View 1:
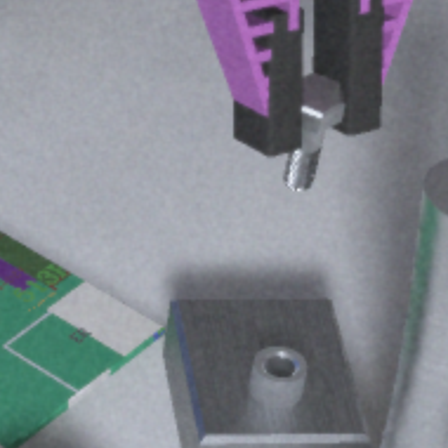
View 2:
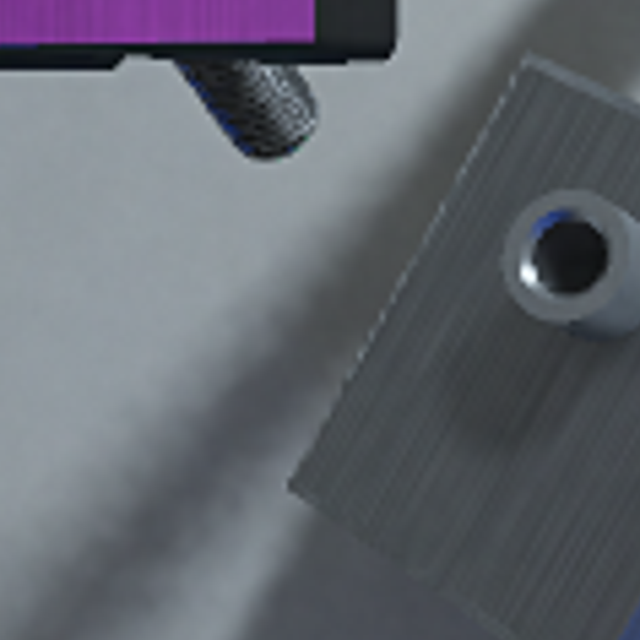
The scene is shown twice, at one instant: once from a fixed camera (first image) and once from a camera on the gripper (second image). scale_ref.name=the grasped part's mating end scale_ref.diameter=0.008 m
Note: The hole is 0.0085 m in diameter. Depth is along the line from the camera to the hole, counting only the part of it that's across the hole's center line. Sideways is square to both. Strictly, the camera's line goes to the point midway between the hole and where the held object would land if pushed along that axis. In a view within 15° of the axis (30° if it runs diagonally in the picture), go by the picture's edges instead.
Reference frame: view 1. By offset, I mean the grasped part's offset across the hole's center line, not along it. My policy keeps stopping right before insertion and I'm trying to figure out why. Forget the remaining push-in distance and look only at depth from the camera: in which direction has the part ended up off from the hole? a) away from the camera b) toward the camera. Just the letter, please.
a
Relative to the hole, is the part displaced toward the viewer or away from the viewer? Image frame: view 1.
Away from the viewer
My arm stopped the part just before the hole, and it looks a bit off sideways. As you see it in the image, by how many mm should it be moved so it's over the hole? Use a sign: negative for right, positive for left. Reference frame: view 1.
-5 mm
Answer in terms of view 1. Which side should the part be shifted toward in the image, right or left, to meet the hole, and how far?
Right, 5 mm
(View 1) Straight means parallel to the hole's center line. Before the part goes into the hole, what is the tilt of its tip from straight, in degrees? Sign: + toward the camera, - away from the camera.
-16°
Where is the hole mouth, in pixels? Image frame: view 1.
[280, 364]
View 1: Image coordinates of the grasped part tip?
[298, 179]
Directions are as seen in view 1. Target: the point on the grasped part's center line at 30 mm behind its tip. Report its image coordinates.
[314, 107]
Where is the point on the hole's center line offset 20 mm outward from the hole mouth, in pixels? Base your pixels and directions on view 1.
[291, 309]
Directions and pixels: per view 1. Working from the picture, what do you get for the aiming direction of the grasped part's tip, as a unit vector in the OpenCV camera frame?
[0.03, 0.53, 0.85]
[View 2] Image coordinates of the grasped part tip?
[274, 121]
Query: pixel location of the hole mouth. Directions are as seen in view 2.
[565, 254]
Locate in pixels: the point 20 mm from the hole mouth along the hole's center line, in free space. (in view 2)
[482, 206]
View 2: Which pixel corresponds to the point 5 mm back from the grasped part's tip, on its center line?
[253, 90]
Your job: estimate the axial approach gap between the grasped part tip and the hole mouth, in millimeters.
62 mm
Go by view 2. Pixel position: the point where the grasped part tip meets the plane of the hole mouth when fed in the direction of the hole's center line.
[582, 292]
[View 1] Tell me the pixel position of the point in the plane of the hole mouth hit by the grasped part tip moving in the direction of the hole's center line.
[264, 357]
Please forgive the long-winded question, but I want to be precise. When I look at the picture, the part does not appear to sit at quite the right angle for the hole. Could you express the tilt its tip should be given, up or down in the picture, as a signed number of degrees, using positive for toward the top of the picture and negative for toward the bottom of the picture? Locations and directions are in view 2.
+16°
